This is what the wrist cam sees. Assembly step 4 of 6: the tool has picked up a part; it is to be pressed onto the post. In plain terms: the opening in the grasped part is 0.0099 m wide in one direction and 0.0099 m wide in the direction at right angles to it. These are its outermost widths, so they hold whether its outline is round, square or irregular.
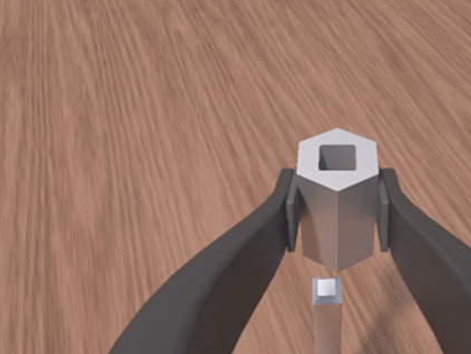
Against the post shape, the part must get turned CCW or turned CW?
CCW
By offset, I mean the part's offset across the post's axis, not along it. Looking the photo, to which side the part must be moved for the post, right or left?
Left
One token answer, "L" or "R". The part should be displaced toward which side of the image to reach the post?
L
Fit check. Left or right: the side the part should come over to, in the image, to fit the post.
Left
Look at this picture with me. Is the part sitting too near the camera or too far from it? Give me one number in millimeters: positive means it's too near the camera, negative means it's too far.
-3.5 mm
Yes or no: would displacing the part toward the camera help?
Yes
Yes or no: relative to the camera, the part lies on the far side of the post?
Yes
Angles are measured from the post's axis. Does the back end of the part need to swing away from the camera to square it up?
No
